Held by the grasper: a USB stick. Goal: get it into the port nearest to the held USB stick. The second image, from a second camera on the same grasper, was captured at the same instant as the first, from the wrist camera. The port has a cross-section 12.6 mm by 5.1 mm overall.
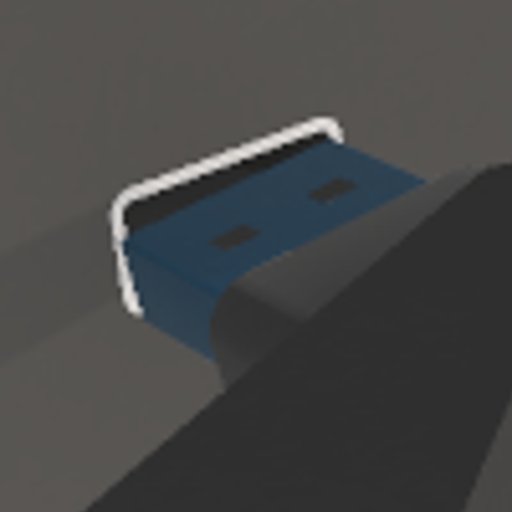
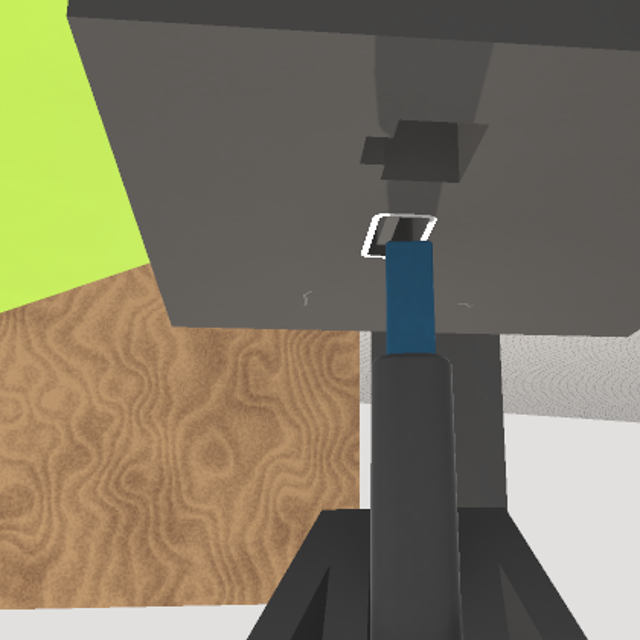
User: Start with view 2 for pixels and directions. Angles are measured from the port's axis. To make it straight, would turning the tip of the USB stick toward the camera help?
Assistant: Yes

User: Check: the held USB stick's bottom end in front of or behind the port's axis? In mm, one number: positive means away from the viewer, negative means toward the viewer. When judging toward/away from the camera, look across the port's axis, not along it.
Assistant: -2

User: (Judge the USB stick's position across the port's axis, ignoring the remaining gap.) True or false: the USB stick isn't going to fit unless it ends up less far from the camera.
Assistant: False

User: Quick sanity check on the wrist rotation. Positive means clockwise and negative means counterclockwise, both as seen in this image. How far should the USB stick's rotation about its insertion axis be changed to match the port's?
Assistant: 8°

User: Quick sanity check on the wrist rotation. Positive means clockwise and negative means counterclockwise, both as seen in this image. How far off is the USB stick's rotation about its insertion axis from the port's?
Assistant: -8°

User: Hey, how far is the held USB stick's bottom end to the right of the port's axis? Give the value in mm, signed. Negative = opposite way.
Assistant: 1
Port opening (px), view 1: x=234, y=214
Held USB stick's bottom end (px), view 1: x=239, y=228
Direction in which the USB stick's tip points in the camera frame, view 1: [-0.54, -0.11, 0.83]
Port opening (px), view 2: x=397, y=237
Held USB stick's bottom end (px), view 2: x=408, y=266
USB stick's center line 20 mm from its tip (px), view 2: x=412, y=463
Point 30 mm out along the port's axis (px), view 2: x=400, y=536
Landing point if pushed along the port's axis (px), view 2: x=408, y=229
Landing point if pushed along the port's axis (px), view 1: x=191, y=213
